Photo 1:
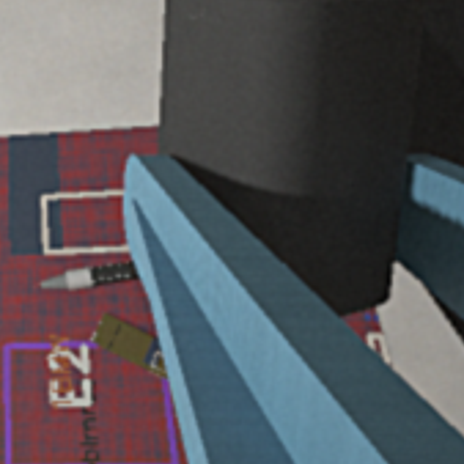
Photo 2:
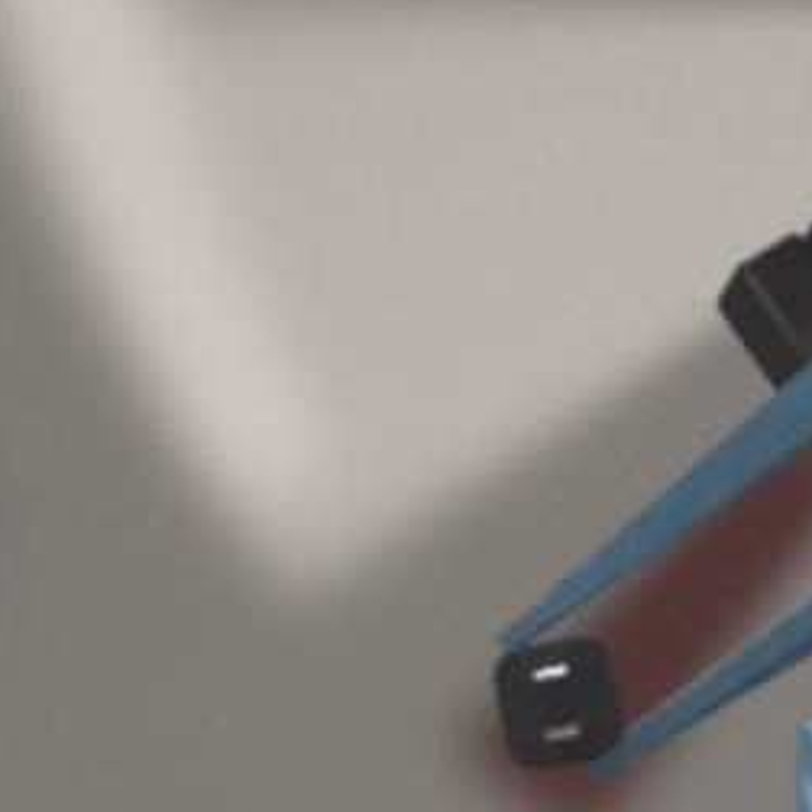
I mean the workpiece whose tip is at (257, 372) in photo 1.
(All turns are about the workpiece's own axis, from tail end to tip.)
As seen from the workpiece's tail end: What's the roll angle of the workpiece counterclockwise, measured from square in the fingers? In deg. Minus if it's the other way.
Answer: 24.1
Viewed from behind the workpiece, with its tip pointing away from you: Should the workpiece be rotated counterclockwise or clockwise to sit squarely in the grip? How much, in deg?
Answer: Clockwise, 24.1 deg
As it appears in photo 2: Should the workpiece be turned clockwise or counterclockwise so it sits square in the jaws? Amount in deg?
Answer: Counterclockwise, 24.1 deg
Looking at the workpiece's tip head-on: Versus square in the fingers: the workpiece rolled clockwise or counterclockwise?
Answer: Clockwise
